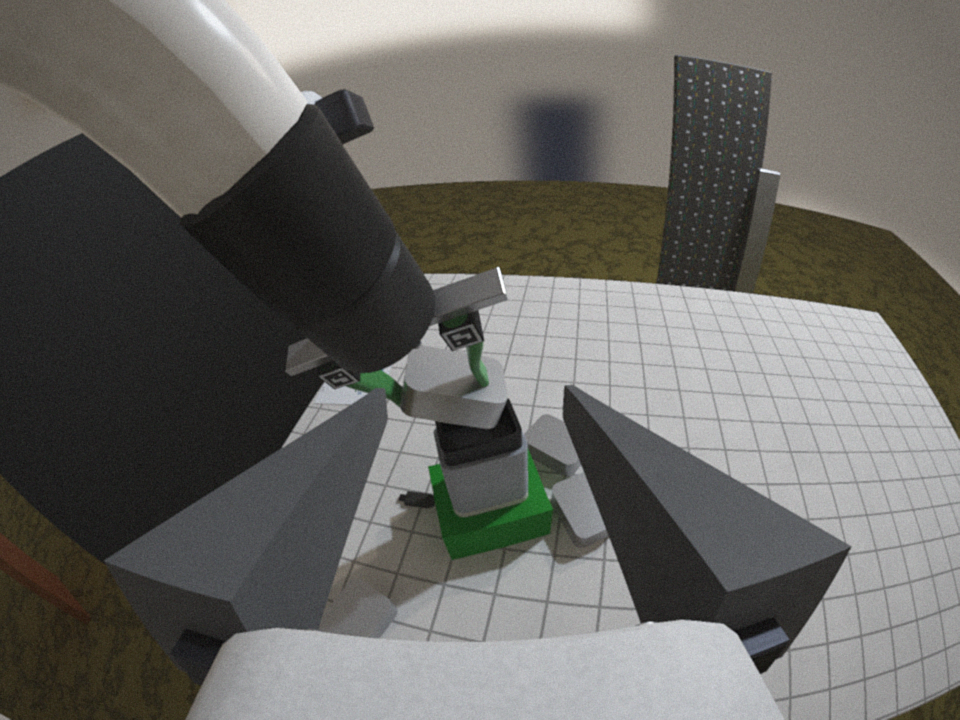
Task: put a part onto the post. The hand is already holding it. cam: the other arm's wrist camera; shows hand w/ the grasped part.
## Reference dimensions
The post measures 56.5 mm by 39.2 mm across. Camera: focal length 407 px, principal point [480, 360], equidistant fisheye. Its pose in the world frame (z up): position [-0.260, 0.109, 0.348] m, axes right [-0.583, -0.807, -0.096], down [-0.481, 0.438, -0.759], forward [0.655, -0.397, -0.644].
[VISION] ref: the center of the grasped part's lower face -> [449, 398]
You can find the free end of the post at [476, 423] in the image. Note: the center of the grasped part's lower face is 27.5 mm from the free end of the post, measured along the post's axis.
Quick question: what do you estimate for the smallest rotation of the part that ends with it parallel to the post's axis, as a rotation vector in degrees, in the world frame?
[-19, 9, 0]
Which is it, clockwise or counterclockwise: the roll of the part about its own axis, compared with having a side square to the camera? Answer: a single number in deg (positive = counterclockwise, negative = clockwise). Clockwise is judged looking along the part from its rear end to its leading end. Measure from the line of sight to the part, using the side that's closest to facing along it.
11
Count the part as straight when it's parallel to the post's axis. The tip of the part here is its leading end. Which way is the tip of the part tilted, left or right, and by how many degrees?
Left, 21 degrees
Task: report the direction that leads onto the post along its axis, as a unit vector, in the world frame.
[0.00, 0.00, -1.00]
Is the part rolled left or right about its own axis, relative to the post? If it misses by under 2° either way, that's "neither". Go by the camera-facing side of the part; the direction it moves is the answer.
Left
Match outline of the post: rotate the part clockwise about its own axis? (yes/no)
No
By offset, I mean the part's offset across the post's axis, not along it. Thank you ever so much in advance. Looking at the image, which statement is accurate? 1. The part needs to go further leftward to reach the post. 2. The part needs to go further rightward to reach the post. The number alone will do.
2
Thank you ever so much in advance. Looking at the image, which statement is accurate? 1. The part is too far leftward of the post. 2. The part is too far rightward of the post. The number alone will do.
1
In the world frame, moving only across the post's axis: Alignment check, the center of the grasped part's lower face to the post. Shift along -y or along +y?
-y
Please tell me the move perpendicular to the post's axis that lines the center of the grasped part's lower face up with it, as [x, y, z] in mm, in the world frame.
[-7.6, -13.1, 0.0]
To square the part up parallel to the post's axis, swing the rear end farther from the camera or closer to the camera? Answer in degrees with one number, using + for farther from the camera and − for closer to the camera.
-1
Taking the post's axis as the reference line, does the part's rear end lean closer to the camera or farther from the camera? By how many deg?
1° farther
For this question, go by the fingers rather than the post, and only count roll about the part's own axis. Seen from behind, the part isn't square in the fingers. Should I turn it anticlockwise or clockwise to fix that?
clockwise
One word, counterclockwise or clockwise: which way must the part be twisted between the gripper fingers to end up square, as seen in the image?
clockwise
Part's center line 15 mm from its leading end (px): [454, 381]
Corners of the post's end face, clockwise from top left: [432, 412], [507, 394], [524, 434], [441, 454]
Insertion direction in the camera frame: [0.10, 0.76, 0.64]
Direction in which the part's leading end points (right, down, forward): [-0.26, 0.78, 0.57]
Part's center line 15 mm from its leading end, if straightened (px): [445, 382]
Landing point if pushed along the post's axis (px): [455, 426]
